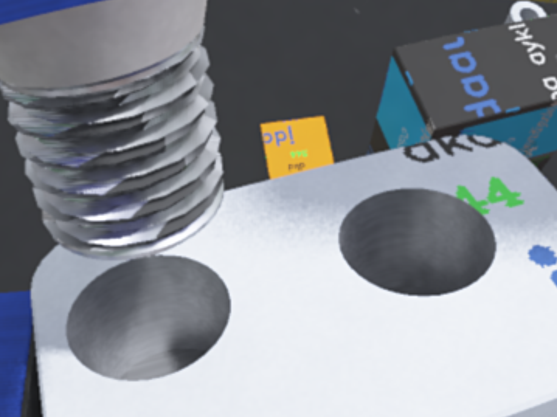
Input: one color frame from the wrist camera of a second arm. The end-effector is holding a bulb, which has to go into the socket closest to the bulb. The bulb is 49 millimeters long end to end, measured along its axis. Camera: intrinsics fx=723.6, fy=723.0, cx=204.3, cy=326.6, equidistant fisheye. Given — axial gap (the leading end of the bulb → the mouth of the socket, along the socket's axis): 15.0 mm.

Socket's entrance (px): (147, 313)
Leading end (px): (135, 203)
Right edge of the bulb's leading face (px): (216, 182)
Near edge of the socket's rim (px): (165, 376)
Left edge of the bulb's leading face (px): (53, 226)
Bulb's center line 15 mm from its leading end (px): (100, 56)
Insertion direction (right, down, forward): [0.15, 0.65, 0.74]
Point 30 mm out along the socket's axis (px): (70, 62)
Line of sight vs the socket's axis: 44°
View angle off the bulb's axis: 54°
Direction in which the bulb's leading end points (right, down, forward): [0.13, 0.67, 0.73]
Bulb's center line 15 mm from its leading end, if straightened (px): (95, 59)

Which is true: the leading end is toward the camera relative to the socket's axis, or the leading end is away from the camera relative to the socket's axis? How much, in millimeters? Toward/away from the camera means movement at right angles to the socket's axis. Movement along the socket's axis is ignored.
Toward, 0.9 mm

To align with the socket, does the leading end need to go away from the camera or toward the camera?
Away

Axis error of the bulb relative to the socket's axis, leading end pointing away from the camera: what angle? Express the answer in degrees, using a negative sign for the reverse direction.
-1

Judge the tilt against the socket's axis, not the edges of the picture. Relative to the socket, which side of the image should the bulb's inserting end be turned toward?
Right

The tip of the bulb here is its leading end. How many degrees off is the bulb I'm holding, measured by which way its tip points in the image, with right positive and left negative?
-2°
